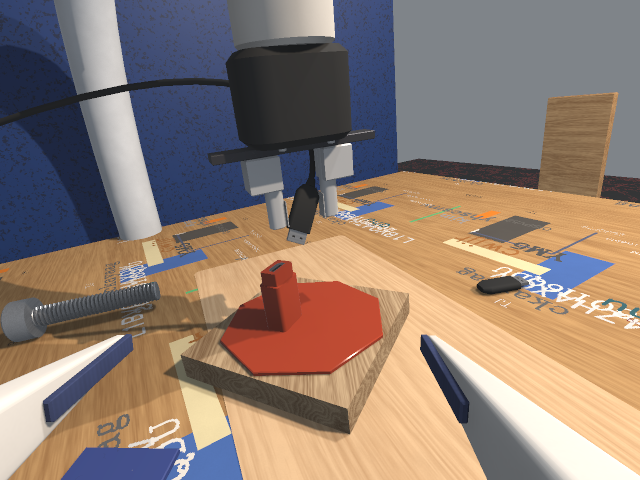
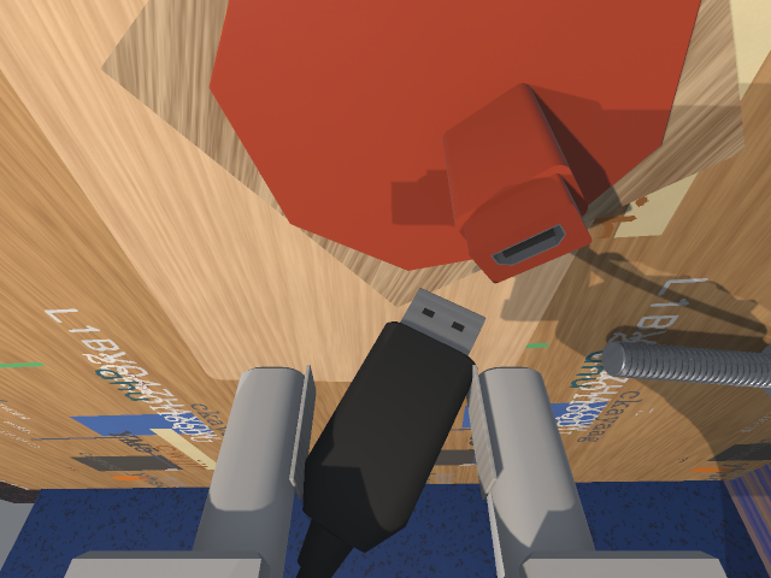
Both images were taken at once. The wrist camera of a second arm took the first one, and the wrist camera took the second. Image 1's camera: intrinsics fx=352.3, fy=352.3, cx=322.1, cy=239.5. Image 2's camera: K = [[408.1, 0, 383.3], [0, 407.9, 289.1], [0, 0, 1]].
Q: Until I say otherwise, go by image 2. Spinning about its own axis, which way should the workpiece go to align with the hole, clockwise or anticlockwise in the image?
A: It should go anticlockwise.
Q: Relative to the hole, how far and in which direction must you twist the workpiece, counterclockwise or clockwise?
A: Twist it 38° counterclockwise.
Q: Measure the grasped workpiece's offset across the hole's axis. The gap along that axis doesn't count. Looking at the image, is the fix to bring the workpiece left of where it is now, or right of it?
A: The fix is to bring it right.
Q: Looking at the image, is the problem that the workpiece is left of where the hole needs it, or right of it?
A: It's left of it.
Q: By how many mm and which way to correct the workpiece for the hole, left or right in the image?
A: 18 mm right
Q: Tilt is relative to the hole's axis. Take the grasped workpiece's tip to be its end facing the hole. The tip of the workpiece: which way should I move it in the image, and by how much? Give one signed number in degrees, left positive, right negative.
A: 31°
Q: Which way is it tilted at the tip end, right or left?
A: right
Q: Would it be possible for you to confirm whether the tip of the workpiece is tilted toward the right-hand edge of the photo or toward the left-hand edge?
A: It is tilted toward the right-hand edge.
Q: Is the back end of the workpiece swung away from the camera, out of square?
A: Yes
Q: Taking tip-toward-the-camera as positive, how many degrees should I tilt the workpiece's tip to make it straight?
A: -3 degrees
